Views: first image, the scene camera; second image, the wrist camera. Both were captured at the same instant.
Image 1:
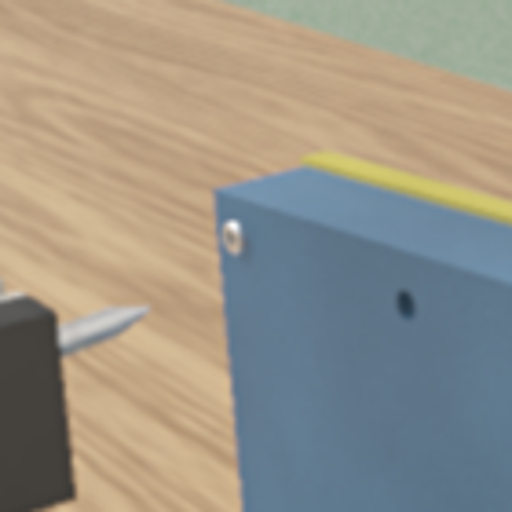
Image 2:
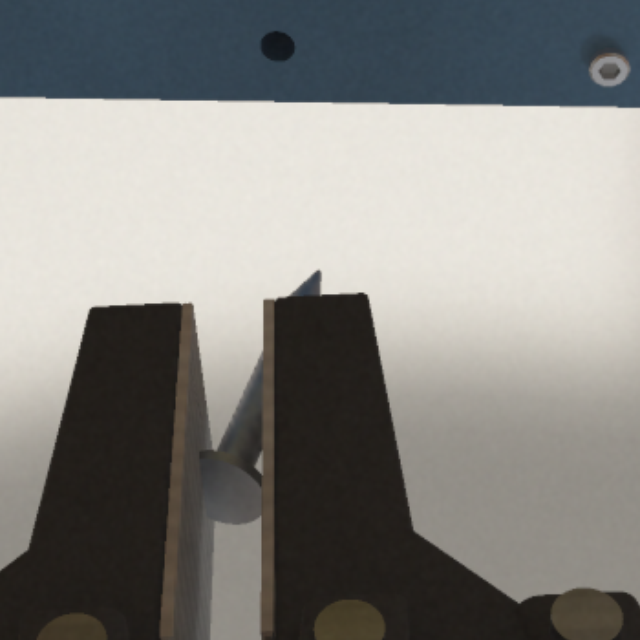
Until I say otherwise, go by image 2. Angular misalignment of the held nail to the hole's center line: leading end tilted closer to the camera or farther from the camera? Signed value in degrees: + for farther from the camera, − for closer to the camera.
-2
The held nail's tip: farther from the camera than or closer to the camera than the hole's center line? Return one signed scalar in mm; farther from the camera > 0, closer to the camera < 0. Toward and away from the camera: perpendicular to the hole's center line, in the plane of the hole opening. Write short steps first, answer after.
Image 2: leading end at [318, 272], hole at [277, 46]
Image 1: leading end at [149, 308], hole at [406, 305]
Let g be the gap along the axis, d the offset away from image 2's camera, and s the offset to the right in image 2
s ≈ 8.5 mm
In image 2 it looks 20.1 mm out along the axis: 0.54 g + 0.84 d - 0.04 s = 20.1
In image 1 it looks 27.8 mm out along the axis: 0.83 g - 0.32 d + 0.46 s = 27.8
Solving: g = 30.6 mm, d = 4.7 mm
So: 4.7
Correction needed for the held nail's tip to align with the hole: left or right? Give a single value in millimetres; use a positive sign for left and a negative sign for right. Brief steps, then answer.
Leading end at [318, 272], hole at [277, 46]
Gap along the axis ≈ 30.7 mm
Pushed straight in, it lands at [345, 96]
Its miss has a component of 76.4 px right
Scale that way ≈ 9.01 px/mm
Offset = 76.4 / 9.01 = 8.5 mm
So: 8.5
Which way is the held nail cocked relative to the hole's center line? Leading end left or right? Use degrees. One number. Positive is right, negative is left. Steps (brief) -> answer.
Leading end at [318, 272]
20 mm back along its center line: [255, 414]
If it were straight, that would be at [296, 419]
The difference has a component of 40.7 px left
At about 11.47 px/mm, that's 40.7 / 11.47 = 3.5 mm
Its tail end leans asin(3.5 / 20) = 10° that way, so its leading end points right
So: 10
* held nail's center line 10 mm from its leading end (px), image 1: [80, 334]
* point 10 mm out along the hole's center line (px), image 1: [339, 326]
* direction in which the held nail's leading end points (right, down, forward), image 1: [0.53, -0.22, 0.82]
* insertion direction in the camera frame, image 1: [0.68, -0.19, 0.71]
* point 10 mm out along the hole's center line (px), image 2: [266, 97]
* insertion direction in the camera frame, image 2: [0.09, -0.65, 0.76]
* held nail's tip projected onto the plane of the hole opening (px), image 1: [366, 244]
